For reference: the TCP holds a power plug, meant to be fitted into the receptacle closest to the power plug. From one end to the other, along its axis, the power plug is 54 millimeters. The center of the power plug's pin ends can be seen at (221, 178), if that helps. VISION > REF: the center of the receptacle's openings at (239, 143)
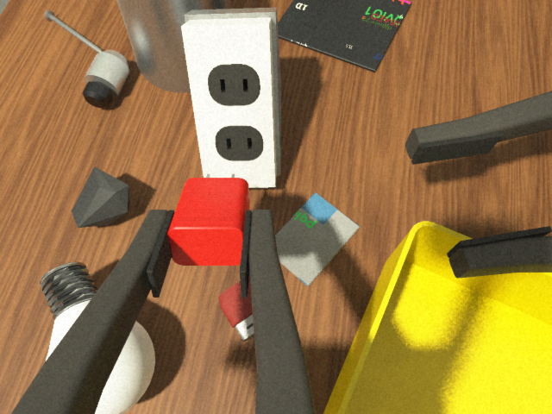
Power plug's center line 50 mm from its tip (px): (208, 241)
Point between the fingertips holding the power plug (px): (211, 222)
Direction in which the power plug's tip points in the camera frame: [0.00, -0.58, 0.82]
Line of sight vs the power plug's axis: 32°
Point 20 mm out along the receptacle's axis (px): (235, 158)
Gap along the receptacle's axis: 44 mm
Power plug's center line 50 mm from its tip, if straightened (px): (203, 237)
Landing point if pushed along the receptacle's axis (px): (232, 143)
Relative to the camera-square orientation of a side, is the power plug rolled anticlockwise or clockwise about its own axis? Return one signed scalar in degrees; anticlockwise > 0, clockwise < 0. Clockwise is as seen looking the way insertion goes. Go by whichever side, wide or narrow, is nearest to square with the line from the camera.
15
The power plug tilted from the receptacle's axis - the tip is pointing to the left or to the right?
Left
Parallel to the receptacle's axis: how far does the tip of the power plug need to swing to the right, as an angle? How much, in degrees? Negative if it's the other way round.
3
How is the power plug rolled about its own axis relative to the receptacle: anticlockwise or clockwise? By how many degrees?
Clockwise, 2°
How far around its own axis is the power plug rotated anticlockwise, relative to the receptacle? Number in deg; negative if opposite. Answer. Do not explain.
-2
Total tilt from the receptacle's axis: 3°
